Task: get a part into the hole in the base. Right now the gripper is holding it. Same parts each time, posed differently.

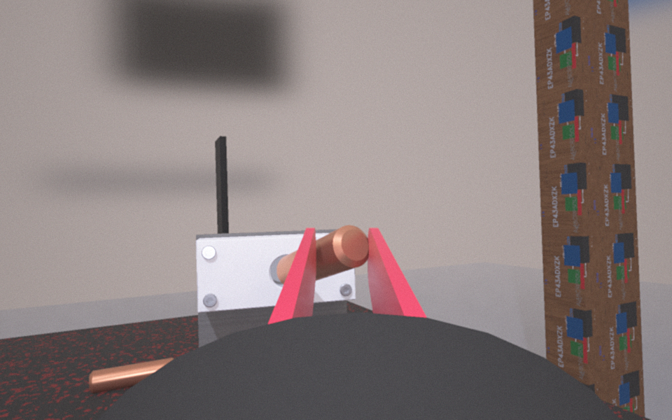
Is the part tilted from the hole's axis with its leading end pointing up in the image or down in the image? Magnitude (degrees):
Down, 16°
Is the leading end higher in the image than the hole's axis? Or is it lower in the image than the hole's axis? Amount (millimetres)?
Higher, 1.7 mm
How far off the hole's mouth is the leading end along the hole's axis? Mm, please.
Hard to tell when looking along the axis: roughly 1 to 23 mm. A look from the side would help.

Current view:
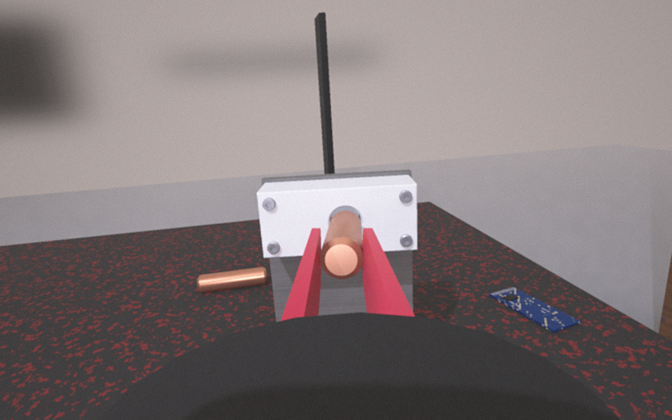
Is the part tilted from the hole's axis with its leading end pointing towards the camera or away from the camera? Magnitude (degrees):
Away, 6°
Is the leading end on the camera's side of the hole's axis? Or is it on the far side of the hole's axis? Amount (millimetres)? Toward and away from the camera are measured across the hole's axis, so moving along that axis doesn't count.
Camera's side, 0.1 mm
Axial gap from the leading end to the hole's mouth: 5.0 mm

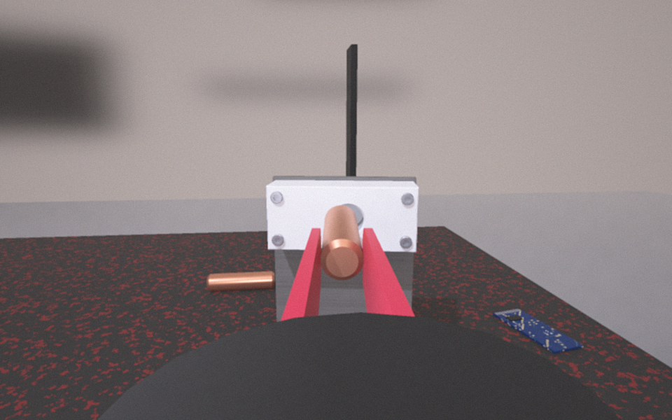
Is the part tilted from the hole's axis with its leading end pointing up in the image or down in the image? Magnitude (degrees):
Up, 2°
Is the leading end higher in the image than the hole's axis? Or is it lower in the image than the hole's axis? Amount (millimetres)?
Higher, 3.2 mm
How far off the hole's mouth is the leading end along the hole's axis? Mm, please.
Hard to tell when looking along the axis: roughly 1 to 23 mm. A look from the side would help.

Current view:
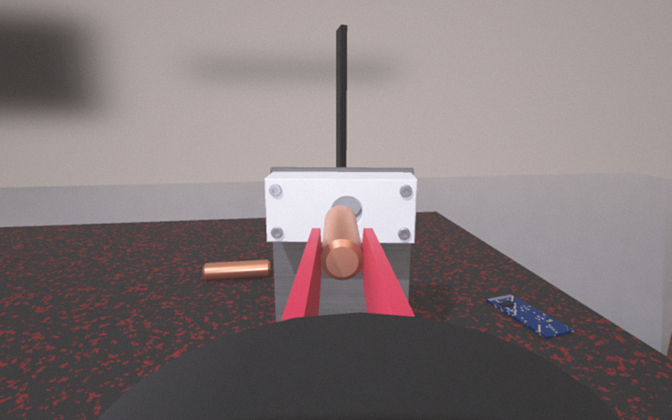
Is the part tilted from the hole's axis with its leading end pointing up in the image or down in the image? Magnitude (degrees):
0°
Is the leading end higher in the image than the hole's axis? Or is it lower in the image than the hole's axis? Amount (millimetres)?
Higher, 0.2 mm
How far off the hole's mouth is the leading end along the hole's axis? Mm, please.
Hard to tell when looking along the axis: roughly 3 to 25 mm. A look from the side would help.

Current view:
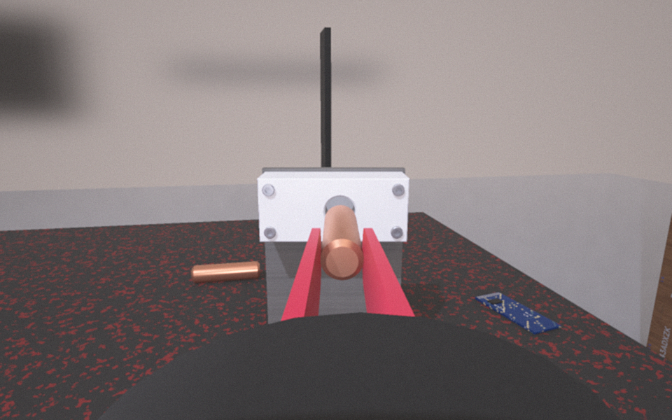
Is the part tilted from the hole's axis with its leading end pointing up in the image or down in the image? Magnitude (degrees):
0°
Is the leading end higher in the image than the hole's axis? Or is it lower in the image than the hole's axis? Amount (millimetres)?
0.0 mm
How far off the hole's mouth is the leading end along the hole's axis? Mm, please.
Hard to tell when looking along the axis: roughly 4 to 26 mm. A look from the side would help.

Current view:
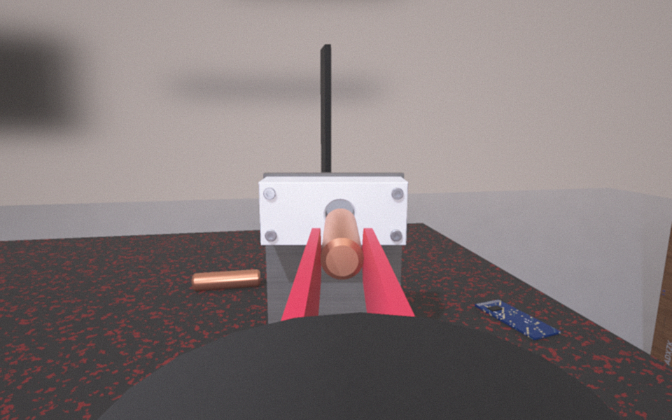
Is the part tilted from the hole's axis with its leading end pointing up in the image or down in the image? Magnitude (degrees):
0°
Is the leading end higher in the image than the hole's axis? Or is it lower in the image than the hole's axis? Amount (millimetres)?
0.0 mm
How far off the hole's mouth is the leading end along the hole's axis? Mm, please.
Hard to tell when looking along the axis: roughly 6 to 28 mm. A look from the side would help.

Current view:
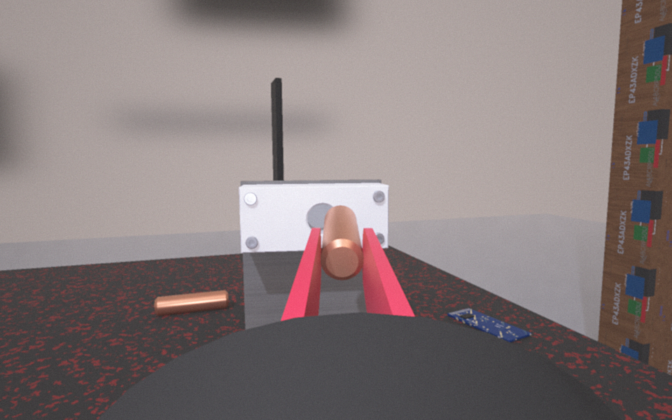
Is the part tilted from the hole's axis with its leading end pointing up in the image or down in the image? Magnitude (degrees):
Up, 7°
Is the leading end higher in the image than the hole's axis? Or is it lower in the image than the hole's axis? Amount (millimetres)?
Higher, 2.3 mm
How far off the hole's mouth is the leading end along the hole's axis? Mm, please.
Hard to tell when looking along the axis: roughly 6 to 28 mm. A look from the side would help.
